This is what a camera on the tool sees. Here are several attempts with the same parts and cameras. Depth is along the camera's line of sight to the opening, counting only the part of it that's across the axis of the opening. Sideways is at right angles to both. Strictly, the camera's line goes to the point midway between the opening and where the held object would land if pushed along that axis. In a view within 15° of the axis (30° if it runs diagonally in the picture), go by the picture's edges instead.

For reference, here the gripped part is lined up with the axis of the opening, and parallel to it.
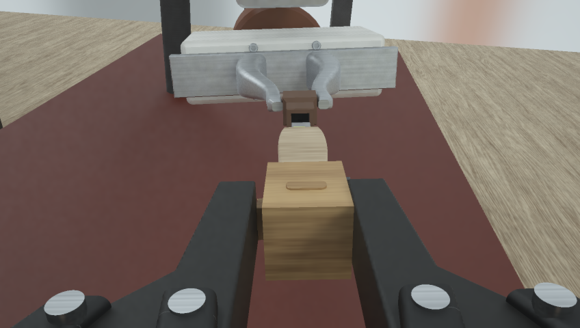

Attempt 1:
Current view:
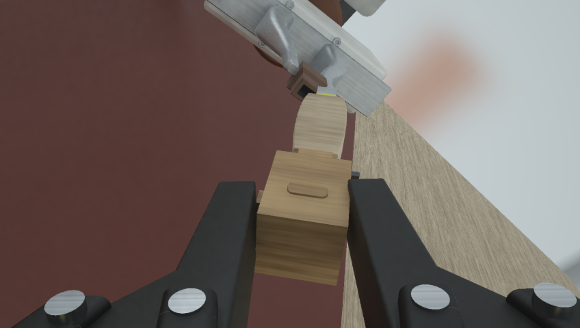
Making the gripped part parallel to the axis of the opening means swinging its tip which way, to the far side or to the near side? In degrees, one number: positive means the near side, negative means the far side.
-9
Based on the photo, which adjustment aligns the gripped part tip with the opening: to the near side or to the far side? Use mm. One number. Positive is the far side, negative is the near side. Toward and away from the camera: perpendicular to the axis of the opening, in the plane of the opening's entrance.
8.4
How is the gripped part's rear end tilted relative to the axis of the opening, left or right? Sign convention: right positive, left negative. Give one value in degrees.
-7
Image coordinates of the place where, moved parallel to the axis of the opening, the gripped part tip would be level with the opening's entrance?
(323, 71)
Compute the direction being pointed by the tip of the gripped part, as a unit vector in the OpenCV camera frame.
[0.15, -0.57, 0.81]

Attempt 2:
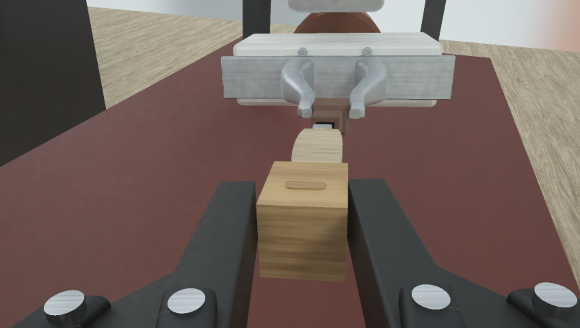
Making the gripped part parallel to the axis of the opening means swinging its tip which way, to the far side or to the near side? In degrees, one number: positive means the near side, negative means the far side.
2
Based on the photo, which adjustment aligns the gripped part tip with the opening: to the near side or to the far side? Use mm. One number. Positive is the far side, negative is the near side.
1.2
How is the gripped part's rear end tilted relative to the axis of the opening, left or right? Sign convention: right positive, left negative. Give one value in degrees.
4
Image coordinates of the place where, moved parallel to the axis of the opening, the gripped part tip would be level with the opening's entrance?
(325, 124)
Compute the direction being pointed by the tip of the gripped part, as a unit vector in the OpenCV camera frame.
[0.12, -0.38, 0.92]

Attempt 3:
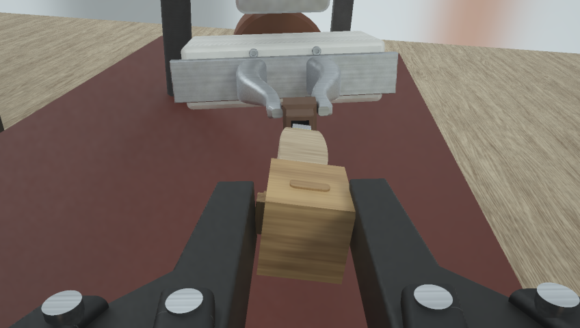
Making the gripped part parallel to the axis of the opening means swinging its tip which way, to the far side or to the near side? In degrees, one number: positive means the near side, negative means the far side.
1
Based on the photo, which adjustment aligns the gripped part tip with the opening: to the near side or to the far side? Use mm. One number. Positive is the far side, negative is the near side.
1.7
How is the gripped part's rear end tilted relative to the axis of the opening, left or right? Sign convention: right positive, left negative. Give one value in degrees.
0
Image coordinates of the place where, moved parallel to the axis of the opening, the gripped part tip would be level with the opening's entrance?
(300, 122)
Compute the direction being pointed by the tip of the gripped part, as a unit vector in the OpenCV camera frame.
[0.01, -0.38, 0.93]

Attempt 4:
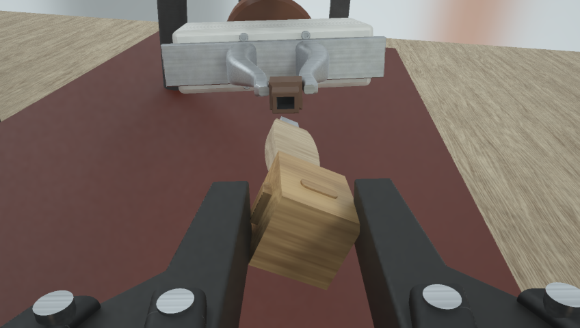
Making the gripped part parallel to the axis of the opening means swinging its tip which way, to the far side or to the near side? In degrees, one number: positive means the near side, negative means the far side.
-1
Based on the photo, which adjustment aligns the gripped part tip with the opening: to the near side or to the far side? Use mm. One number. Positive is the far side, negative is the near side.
-3.3
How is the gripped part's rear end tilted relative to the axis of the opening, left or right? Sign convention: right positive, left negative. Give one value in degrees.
3
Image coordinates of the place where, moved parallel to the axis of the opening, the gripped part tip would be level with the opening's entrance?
(287, 111)
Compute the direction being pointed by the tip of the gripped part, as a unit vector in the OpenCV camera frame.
[-0.06, -0.41, 0.91]

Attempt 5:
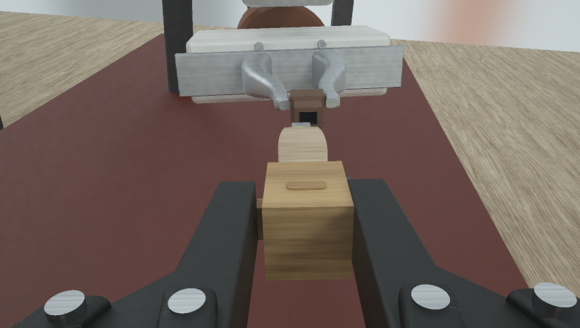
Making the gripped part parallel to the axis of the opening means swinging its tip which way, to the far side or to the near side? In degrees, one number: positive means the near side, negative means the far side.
0
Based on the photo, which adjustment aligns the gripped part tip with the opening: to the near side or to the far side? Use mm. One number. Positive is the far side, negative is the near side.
-0.3
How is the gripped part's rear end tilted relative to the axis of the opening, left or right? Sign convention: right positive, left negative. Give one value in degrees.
0
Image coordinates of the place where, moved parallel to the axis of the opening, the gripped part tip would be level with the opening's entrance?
(300, 119)
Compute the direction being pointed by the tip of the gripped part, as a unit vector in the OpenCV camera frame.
[0.00, -0.39, 0.92]

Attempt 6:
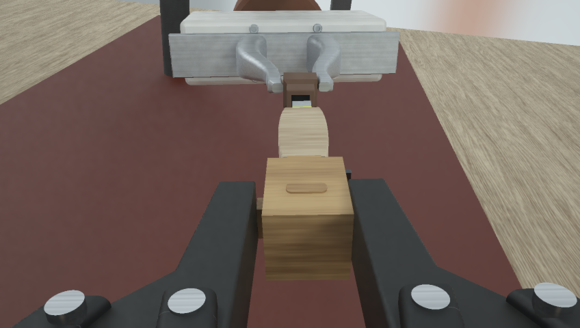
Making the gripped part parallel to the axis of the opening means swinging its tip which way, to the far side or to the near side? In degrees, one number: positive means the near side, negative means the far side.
-5
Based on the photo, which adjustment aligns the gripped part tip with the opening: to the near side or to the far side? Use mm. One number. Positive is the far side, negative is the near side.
1.7
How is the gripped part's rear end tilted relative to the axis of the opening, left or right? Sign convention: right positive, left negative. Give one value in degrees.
-1
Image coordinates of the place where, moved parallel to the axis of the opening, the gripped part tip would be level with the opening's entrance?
(300, 97)
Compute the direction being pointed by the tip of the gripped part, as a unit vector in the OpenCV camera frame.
[0.01, -0.50, 0.86]

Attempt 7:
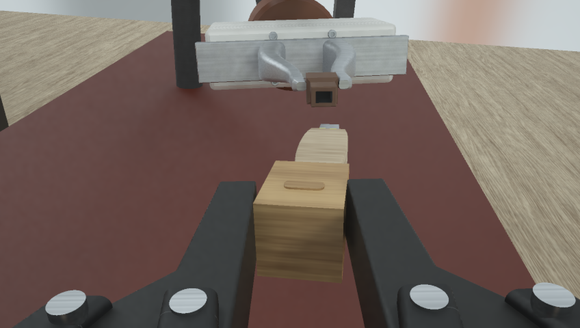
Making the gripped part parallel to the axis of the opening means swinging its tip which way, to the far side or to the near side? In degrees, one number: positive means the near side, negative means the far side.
3
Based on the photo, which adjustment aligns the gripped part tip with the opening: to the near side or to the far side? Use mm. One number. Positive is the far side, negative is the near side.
-4.1
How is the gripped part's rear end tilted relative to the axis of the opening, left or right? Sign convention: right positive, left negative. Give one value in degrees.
-9
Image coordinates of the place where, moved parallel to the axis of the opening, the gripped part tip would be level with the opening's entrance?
(324, 107)
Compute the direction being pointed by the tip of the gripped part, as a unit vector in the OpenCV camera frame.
[0.17, -0.38, 0.91]
